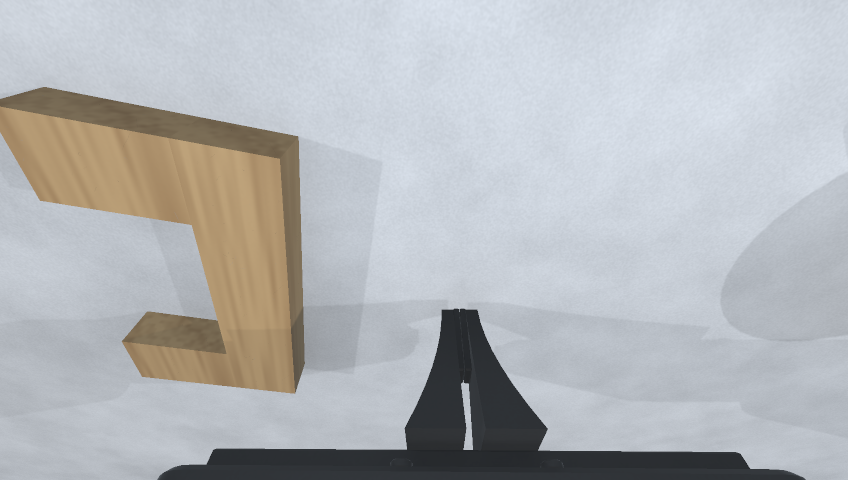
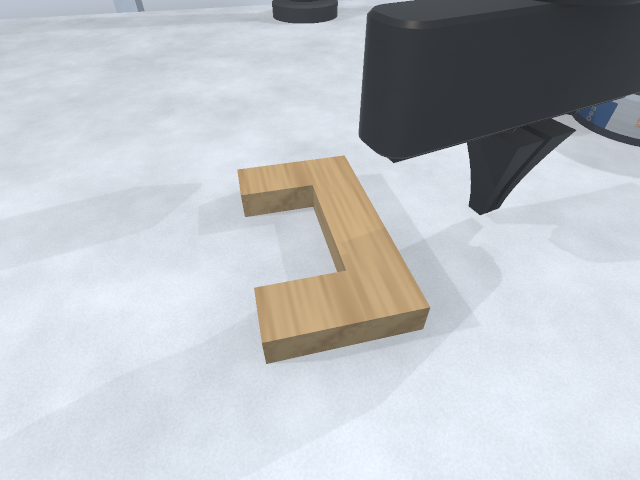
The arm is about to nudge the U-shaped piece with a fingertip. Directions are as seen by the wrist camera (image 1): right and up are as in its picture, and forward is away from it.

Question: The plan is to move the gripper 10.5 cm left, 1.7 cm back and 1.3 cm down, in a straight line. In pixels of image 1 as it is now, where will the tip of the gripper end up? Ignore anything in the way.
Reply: (130, 369)

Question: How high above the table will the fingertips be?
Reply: 2.9 cm

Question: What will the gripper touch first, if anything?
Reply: Nothing
